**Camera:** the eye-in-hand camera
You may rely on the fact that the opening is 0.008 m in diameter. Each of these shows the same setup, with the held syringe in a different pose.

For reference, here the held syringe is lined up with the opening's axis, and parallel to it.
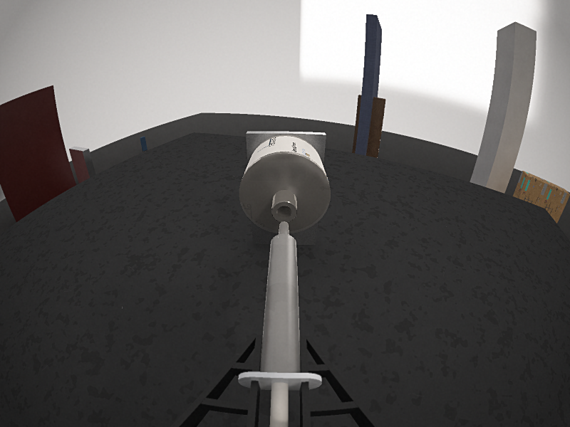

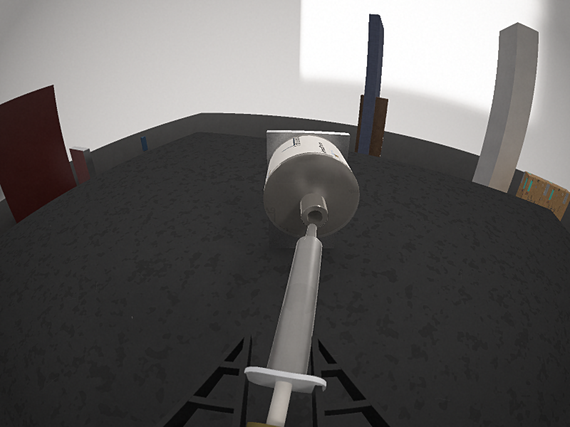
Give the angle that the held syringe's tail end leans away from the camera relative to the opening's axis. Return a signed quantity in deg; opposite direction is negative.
-2
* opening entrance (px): [314, 217]
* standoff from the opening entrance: 4 mm

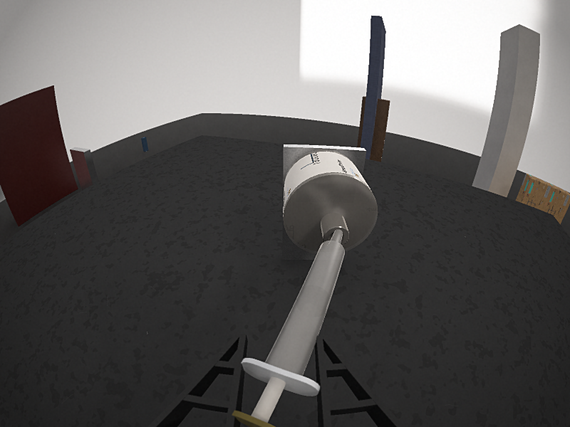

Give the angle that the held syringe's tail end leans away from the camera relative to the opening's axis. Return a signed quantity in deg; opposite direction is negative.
-9
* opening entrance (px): [336, 237]
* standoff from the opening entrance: 2 mm

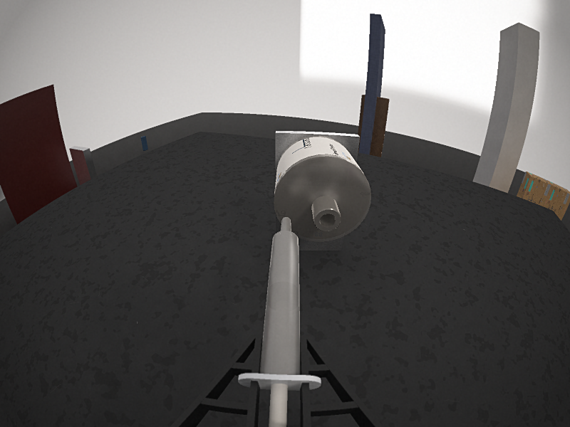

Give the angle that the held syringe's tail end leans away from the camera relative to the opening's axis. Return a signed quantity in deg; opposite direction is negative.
+2
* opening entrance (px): [327, 220]
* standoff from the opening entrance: 0 mm
